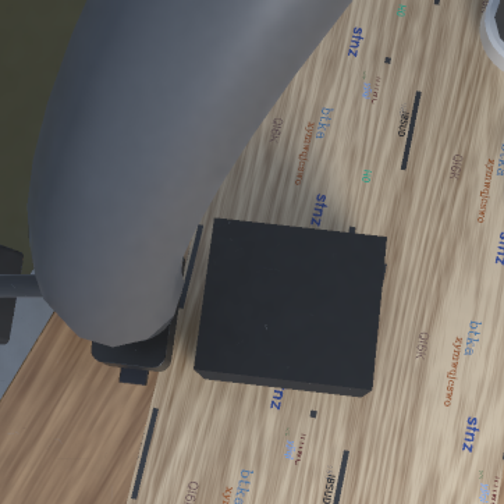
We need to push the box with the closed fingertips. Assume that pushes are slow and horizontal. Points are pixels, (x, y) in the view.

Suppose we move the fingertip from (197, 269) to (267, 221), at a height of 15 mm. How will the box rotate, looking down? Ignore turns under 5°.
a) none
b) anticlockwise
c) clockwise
c
